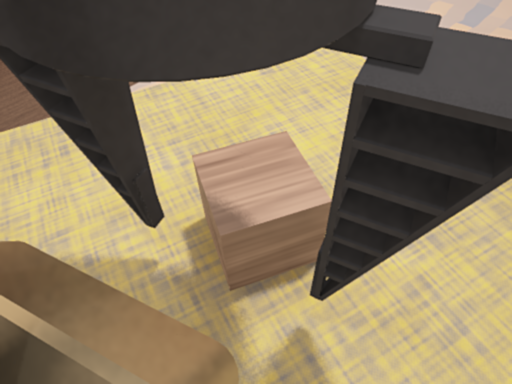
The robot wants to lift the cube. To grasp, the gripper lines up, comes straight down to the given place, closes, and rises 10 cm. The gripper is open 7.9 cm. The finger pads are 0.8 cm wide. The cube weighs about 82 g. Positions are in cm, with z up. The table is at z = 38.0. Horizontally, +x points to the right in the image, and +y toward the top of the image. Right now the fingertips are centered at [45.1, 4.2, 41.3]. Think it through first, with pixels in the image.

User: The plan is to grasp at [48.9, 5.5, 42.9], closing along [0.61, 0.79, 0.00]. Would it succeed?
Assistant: Open fingertips: [259, 272] and [356, 158]
Their height above the table: 4.9 cm
Way in: clear.
The fingers overlap it by 0.2 cm from their tips.
They meet a corner or a slope.
That's too steep for friction to hold.
Answer: No.
